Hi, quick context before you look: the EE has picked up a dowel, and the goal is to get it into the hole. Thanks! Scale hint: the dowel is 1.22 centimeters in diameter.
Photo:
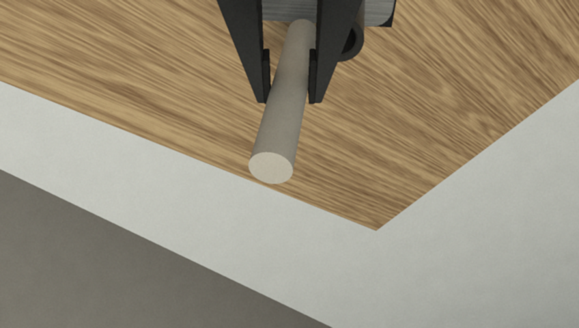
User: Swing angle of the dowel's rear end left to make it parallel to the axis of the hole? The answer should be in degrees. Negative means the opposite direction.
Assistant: 0
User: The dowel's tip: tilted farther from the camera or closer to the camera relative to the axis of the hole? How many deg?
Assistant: 0°
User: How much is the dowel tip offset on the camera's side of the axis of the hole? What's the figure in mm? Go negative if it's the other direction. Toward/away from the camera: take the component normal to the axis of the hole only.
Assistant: 0.9
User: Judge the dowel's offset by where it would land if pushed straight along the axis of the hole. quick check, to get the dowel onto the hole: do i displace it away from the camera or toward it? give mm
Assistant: away from the camera, 0.9 mm
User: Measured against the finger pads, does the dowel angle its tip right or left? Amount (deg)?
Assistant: 8° right
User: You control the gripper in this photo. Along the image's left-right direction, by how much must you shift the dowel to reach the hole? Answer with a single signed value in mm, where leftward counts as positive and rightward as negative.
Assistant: -14.8 mm
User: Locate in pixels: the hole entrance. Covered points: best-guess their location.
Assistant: (338, 39)
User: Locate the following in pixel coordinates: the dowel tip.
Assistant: (302, 33)
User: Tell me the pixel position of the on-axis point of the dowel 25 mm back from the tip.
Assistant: (294, 67)
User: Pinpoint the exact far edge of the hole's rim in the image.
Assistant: (335, 54)
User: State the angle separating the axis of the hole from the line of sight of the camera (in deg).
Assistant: 28
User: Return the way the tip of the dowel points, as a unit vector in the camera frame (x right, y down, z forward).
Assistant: [0.14, -0.70, 0.70]
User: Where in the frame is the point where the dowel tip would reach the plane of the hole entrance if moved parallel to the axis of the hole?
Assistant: (303, 31)
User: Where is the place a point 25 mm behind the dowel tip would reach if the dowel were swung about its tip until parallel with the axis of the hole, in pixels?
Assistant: (294, 67)
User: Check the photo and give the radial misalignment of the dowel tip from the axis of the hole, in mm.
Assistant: 14.8
